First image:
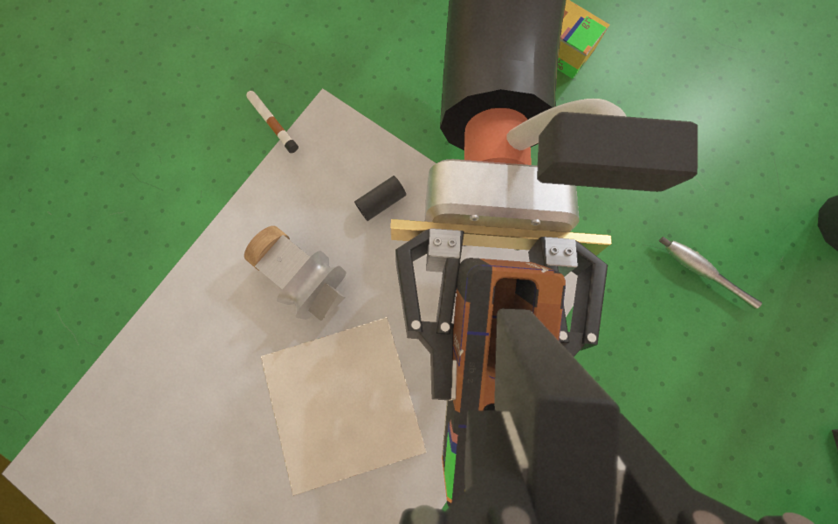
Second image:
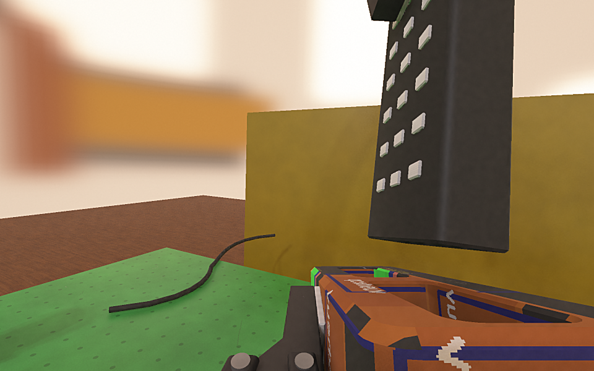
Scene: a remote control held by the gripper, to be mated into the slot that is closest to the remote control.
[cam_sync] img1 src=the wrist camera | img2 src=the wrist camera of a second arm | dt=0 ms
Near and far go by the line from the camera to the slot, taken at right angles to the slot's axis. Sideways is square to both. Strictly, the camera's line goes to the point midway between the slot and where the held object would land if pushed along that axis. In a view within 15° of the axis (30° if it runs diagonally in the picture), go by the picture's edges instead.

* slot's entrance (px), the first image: (511, 330)
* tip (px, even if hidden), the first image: (513, 359)
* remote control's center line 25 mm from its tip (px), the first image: (520, 378)
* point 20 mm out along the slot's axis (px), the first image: (523, 343)
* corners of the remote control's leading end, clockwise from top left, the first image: (498, 309), (531, 311), (527, 408), (495, 406)
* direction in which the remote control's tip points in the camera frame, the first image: [0.14, -0.06, 0.99]
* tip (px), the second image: (418, 243)
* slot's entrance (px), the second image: (437, 293)
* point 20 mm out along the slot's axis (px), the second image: (429, 207)
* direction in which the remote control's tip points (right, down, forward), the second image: [-0.14, 0.98, -0.15]
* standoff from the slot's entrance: 0.0114 m
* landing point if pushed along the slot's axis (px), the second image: (422, 287)
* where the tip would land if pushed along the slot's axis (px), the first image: (507, 351)

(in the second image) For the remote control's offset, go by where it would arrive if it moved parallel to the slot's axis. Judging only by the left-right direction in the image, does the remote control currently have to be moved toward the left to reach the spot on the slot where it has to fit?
No

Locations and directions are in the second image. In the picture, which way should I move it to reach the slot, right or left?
right

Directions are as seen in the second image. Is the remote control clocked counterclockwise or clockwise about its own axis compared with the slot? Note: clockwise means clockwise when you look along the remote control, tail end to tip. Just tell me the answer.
counterclockwise

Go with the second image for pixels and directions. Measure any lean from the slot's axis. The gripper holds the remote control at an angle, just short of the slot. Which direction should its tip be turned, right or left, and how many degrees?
Right, 8 degrees

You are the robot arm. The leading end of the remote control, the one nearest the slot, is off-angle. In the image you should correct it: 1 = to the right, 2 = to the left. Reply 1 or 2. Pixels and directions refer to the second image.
1

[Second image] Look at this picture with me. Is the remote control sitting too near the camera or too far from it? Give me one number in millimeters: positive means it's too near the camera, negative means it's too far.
-9.6 mm

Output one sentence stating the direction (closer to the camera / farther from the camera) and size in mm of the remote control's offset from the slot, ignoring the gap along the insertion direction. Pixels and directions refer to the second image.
The remote control is 9.6 mm farther from the camera.
